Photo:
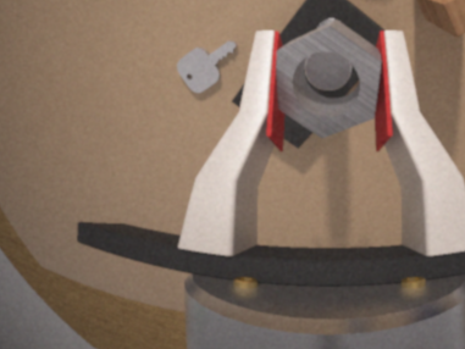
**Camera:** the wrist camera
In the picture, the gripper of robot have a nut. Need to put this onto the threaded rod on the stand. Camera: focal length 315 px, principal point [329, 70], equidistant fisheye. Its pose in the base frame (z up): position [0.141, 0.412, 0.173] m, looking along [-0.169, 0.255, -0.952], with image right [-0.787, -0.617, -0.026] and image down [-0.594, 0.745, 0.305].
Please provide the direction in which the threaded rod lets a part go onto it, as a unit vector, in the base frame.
[0.00, 0.00, -1.00]
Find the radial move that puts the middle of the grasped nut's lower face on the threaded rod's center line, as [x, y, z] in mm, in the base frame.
[-0.6, 3.5, 0.0]
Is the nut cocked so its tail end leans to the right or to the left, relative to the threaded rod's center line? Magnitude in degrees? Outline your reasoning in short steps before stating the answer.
Leading end at [332, 70]
10 mm back along its center line: [327, 81]
If it were straight, that would be at [332, 82]
The difference has a component of 4.4 px to the left
At about 3.89 px/mm, that's 4.4 / 3.89 = 1.1 mm
Its tail end leans asin(1.1 / 10) = 6° that way, so its leading end points to the right
So: left, 6 deg
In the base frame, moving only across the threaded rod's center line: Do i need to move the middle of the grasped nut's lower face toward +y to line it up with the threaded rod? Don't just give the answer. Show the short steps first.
Move to the right ≈ -1.5 mm, along [-0.83, -0.56, 0.00]
Move further from the camera ≈ 3.3 mm, along [-0.56, 0.83, 0.00]
y: -1.5 × -0.56 + 3.3 × 0.83 = 3.6 mm
So: yes
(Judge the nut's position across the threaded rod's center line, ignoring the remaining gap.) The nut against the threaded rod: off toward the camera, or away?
toward the camera
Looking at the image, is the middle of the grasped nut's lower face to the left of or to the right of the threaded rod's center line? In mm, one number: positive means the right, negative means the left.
1.5
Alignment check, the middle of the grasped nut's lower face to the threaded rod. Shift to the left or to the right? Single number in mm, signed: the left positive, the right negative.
1.5
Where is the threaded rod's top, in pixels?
[327, 69]
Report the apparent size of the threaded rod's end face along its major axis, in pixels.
44 px
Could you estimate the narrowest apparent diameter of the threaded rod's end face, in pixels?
42 px
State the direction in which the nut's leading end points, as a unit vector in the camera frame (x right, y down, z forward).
[0.14, -0.26, 0.96]
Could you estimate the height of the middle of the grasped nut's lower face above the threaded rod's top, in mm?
11.7 mm
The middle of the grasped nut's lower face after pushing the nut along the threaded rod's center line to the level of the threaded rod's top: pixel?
[333, 59]
